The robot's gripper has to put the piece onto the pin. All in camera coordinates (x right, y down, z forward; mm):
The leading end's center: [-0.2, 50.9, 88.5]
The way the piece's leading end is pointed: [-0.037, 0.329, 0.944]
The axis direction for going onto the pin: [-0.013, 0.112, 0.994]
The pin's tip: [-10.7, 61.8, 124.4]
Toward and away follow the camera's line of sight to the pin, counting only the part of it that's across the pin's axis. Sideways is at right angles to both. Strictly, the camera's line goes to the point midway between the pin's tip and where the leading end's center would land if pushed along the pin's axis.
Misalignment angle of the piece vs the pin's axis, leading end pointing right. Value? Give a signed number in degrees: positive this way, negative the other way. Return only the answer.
0
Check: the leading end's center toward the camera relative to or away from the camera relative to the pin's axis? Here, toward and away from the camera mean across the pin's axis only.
Toward
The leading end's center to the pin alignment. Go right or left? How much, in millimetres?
Left, 9.3 mm
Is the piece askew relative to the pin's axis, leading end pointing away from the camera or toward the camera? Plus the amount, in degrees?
Away, 13°
